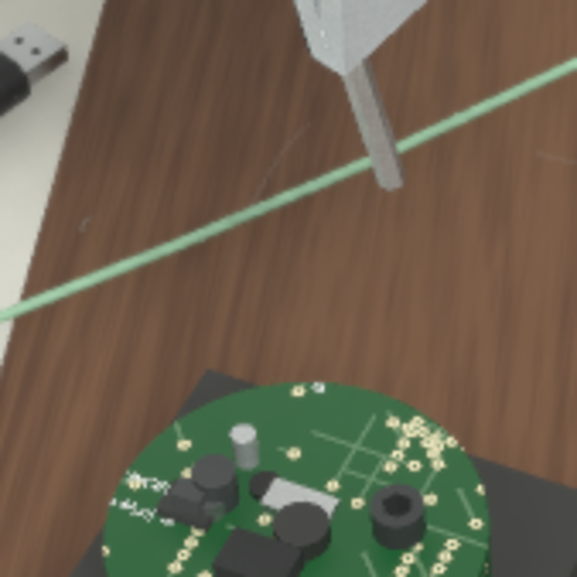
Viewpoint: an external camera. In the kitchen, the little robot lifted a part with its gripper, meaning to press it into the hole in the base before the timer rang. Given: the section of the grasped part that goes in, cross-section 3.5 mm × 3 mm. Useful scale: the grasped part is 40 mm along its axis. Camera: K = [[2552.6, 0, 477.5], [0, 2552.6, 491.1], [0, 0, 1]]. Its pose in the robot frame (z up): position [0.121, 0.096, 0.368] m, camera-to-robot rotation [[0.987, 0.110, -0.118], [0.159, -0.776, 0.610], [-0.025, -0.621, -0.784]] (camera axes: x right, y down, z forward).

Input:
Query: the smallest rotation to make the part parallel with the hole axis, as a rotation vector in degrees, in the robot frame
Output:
[-7, 8, 0]
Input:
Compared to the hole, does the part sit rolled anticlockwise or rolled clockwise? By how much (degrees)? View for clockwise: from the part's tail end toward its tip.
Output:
Hard to tell from this view: somewhere between 45° clockwise and 6° clockwise. A closer look or another angle would help.
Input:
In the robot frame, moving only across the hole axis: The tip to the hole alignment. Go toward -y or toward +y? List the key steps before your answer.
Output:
Move to the right ≈ -2.5 mm, along [0.97, 0.23, 0.00]
Move away from the viewer ≈ -5.4 mm, along [-0.23, 0.97, 0.00]
y: -2.5 × 0.23 + -5.4 × 0.97 = -5.8 mm
Answer: -y
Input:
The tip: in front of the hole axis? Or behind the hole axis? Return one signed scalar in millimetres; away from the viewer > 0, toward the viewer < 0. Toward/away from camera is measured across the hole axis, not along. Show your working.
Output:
Tip at (392, 180), hole at (397, 505)
Gap along the axis ≈ 56.1 mm
Pushed straight in, it lands at (413, 473)
Its miss has a component of 30.6 px away from the viewer
Scale that way ≈ 5.72 px/mm
Offset = 30.6 / 5.72 = 5.3 mm
Answer: 5.3
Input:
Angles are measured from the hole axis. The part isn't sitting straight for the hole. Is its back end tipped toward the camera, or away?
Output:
Toward
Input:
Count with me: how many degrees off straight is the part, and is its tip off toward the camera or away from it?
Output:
4 degrees, away from the camera.
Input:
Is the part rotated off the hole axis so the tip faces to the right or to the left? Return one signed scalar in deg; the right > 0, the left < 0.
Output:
10
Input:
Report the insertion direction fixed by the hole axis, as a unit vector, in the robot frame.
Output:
[0.00, 0.00, -1.00]
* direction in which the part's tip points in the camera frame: [0.18, 0.54, 0.82]
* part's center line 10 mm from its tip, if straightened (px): (388, 119)
